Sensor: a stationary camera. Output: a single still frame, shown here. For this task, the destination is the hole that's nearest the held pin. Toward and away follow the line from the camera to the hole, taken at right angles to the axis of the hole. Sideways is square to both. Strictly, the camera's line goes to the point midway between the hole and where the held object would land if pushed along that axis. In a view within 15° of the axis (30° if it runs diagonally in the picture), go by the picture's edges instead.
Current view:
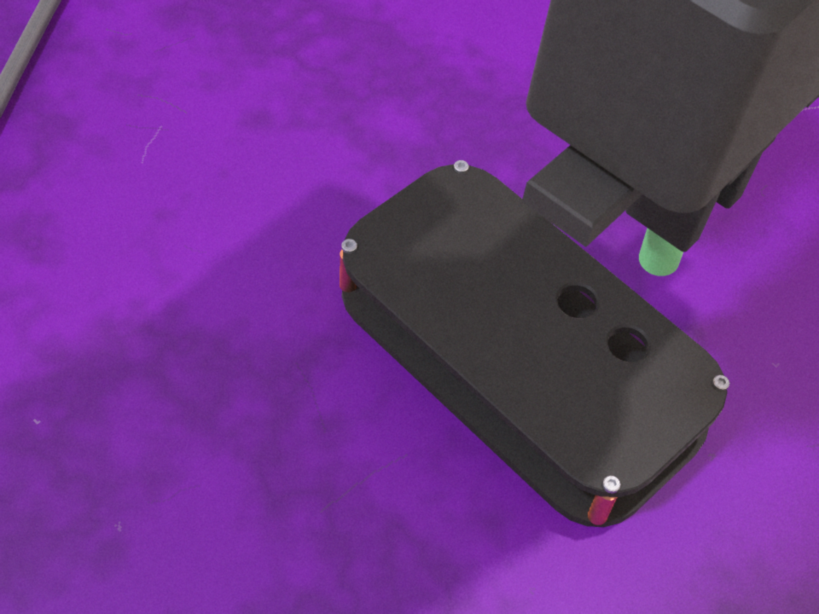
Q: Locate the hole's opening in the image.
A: (628, 343)

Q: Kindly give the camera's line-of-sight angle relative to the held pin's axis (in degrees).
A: 36

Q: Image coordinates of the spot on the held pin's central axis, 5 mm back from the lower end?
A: (662, 247)

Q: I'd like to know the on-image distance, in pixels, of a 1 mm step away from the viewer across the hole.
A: 3.2

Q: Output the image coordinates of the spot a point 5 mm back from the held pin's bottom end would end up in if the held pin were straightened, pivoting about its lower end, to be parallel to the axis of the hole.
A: (663, 246)

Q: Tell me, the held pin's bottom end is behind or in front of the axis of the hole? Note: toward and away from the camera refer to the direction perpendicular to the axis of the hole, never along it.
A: behind

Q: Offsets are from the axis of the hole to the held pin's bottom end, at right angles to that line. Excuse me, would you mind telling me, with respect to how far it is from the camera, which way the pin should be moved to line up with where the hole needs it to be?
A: Nearer the camera

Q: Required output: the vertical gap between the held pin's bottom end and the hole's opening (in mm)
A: 32.5

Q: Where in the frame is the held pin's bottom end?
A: (659, 259)

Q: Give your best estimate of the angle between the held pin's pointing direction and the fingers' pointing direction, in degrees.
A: 6

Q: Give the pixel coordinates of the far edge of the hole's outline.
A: (634, 327)
